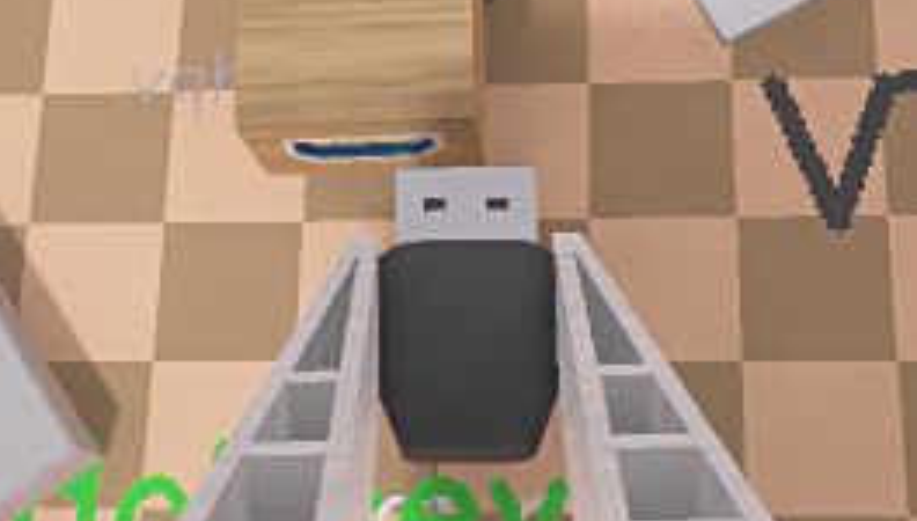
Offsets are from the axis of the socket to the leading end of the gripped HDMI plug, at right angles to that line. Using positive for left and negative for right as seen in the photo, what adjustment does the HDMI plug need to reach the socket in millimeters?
+10.4 mm
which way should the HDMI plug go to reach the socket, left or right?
left
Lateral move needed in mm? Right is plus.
-10.4 mm
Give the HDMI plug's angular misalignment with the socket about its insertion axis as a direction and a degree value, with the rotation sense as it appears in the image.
clockwise 5 deg
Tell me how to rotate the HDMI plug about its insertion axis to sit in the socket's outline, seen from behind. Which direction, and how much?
Counterclockwise, 5 degrees
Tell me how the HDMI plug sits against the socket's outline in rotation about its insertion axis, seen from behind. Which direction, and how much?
Clockwise, 5 degrees
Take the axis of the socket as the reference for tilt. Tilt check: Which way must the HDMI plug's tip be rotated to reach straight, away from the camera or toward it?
The tip must be rotated 5° toward the camera.
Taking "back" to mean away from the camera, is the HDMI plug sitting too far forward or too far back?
too far forward
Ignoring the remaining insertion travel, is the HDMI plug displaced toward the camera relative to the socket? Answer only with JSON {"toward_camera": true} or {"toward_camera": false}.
{"toward_camera": true}
